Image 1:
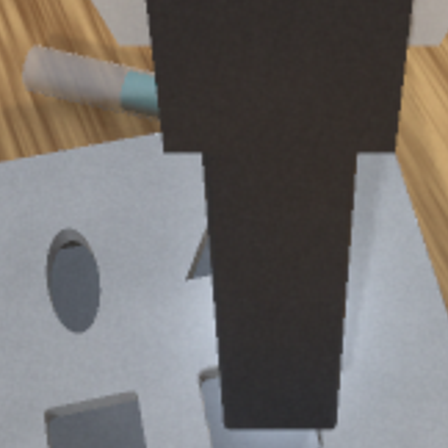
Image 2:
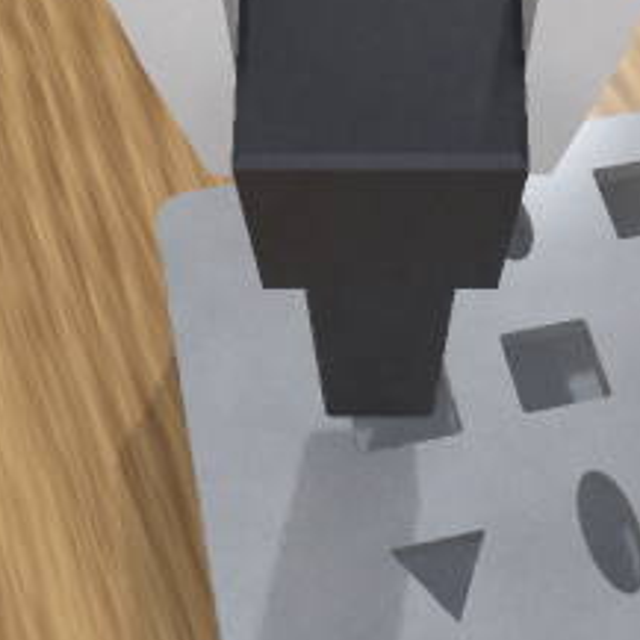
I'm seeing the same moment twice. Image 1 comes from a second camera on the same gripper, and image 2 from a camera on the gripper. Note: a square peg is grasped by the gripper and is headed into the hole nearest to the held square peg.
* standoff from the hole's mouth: 11.9 mm
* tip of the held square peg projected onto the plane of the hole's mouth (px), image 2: (379, 397)
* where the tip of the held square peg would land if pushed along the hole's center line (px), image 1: (280, 407)
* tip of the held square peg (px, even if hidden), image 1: (280, 383)
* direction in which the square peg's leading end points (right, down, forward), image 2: [0.00, 0.32, 0.95]
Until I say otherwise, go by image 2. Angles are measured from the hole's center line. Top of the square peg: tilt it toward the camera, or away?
Away
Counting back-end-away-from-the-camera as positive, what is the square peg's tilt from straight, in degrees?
-11 degrees
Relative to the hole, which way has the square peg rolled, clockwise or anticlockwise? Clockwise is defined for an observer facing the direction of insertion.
clockwise
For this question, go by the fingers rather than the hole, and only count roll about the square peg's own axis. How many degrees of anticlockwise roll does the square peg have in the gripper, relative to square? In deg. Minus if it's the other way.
0
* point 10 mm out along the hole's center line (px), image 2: (400, 369)
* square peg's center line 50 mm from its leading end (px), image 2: (380, 251)
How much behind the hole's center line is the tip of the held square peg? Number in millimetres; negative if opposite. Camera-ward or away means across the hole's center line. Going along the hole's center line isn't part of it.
-0.4
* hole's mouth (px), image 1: (259, 409)
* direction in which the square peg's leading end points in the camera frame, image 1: [0.00, 0.66, 0.75]
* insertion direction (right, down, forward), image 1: [0.00, 0.50, 0.87]
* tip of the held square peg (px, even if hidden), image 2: (379, 366)
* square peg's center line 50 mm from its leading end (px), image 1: (279, 185)
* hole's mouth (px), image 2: (399, 396)
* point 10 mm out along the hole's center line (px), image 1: (258, 389)
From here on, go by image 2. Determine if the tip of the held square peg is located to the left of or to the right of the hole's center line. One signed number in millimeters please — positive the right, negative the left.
-3.6
